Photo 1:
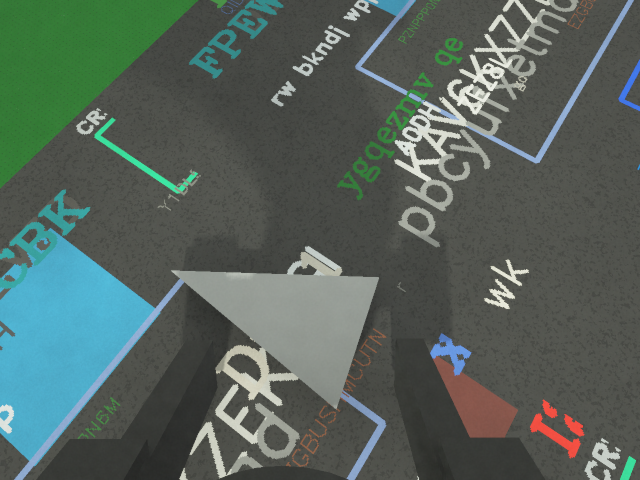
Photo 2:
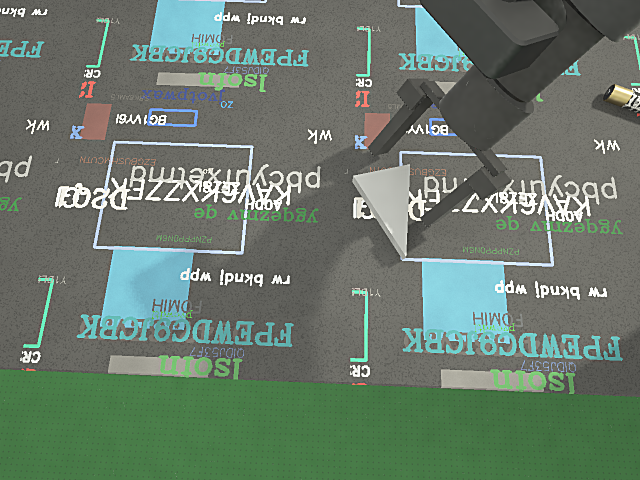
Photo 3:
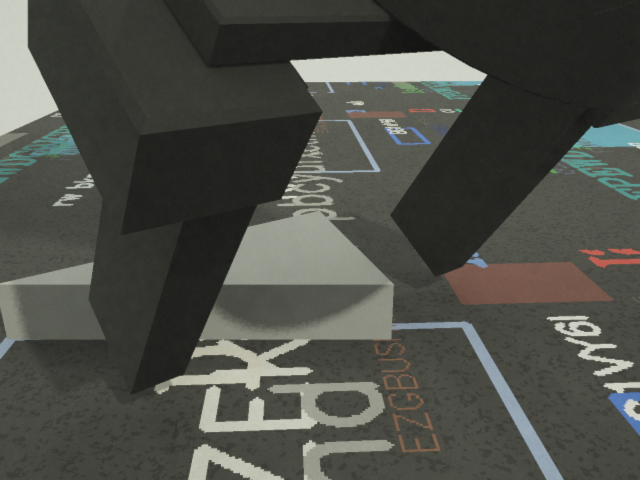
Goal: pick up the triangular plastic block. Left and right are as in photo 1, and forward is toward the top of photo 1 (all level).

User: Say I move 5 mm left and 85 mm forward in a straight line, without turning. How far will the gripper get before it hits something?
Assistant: About 21 mm
